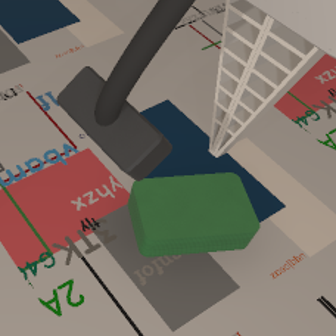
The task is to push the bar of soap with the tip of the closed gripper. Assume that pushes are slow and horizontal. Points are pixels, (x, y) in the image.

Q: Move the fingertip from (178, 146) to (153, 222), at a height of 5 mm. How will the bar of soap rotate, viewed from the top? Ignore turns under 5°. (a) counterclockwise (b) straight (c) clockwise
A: a
